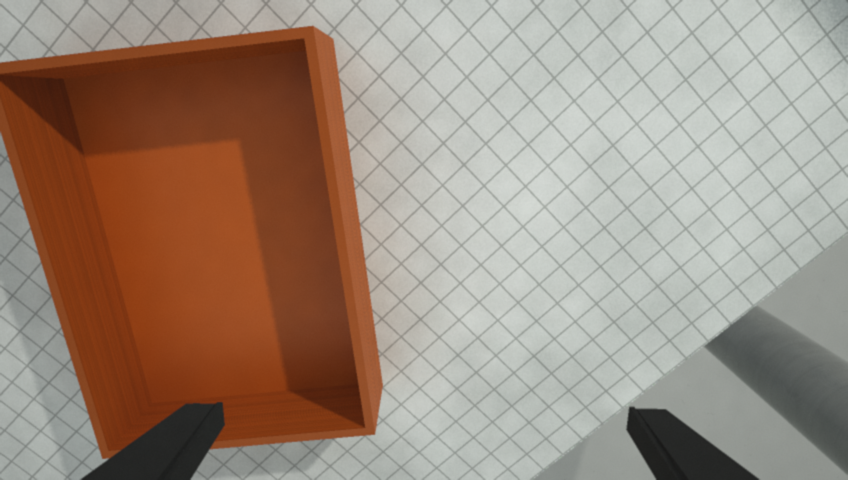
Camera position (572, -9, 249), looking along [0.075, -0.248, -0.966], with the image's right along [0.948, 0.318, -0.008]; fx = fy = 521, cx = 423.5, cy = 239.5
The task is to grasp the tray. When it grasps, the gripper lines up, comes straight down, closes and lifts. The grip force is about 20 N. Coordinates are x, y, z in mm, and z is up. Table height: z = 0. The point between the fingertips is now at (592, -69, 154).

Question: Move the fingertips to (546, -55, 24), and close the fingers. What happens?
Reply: It's held firmly, and lifts cleanly.
